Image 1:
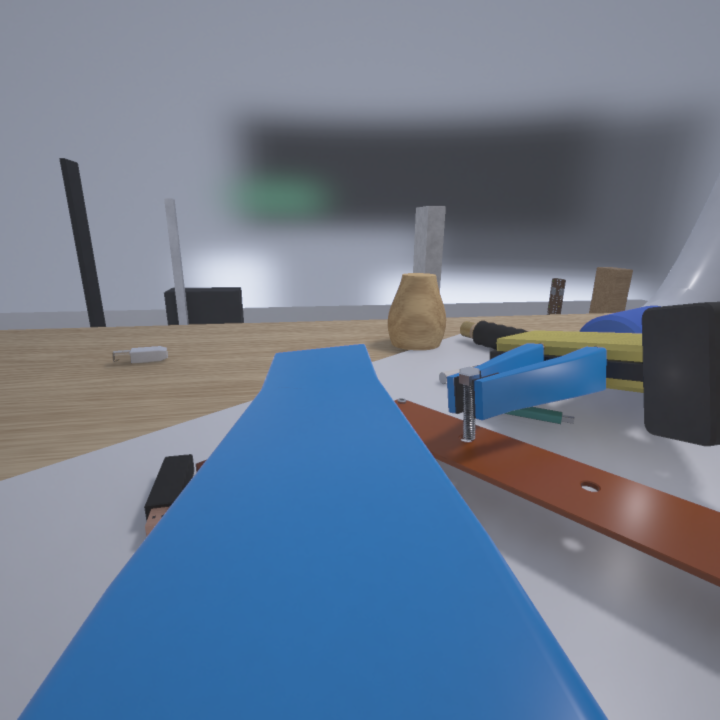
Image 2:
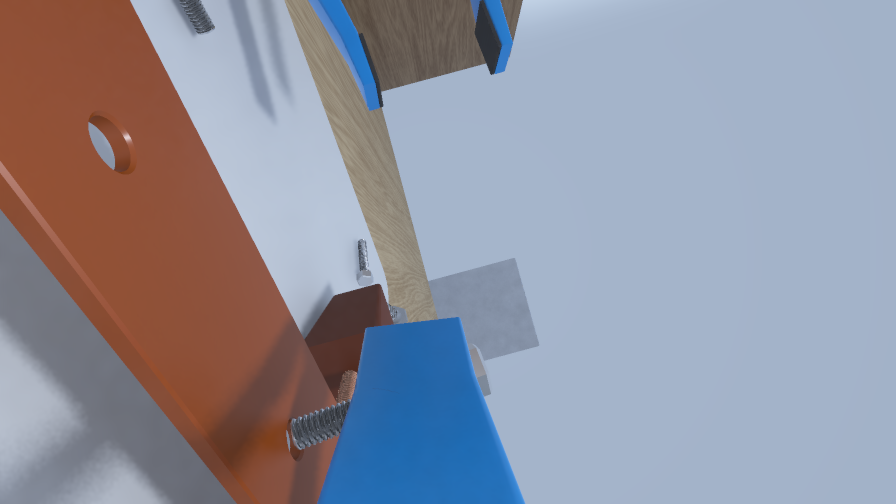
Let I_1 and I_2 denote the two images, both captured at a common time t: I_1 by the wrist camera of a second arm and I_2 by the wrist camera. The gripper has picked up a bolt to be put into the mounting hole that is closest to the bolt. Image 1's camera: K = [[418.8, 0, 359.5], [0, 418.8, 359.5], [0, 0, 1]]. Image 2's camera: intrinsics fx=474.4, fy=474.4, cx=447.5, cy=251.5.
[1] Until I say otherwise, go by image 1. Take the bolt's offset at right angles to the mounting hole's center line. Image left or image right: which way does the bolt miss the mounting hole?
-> Image right
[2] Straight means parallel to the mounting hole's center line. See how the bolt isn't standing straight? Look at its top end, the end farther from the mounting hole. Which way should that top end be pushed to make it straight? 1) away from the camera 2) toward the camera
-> 1
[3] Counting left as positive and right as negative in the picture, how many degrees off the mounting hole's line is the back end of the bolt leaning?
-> 4.5°
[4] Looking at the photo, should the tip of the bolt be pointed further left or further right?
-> It should be pointed further left.
